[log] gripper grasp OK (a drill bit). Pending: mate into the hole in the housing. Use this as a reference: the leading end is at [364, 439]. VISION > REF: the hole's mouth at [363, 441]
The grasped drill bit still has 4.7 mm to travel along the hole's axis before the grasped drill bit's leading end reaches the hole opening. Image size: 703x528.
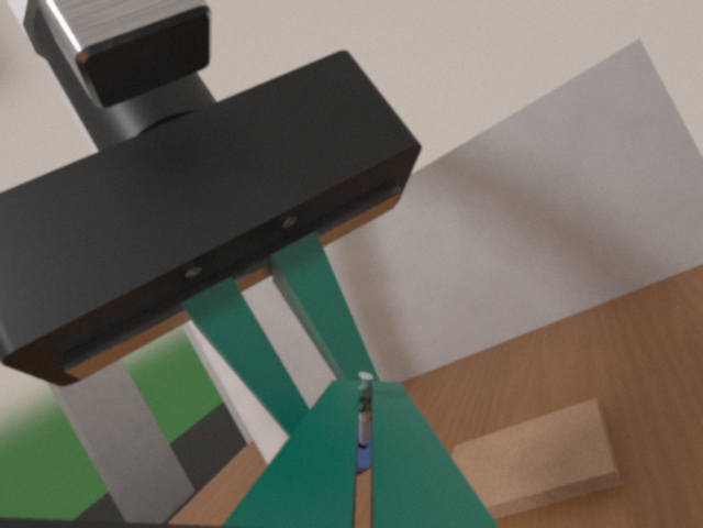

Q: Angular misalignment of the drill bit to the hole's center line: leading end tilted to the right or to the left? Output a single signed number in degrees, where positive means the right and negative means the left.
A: 6
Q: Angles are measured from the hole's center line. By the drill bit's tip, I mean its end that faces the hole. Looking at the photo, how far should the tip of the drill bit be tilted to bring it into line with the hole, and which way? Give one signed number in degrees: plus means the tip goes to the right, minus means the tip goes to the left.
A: -6°
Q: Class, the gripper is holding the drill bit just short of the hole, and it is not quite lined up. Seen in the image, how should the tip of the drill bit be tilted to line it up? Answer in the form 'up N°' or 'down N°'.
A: up 8°
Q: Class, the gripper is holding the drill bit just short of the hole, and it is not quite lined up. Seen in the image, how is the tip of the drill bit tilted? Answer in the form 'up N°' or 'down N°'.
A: down 8°
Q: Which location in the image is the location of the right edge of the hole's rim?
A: [370, 441]
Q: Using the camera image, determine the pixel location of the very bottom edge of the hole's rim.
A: [363, 449]
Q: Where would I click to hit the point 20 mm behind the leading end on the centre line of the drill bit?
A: [365, 417]
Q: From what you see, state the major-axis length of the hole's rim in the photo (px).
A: 15
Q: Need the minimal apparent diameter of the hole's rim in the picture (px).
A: 14
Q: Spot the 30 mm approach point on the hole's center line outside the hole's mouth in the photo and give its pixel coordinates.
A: [376, 426]
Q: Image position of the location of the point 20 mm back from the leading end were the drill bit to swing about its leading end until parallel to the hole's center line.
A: [373, 430]
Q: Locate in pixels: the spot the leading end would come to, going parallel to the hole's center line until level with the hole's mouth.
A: [363, 441]
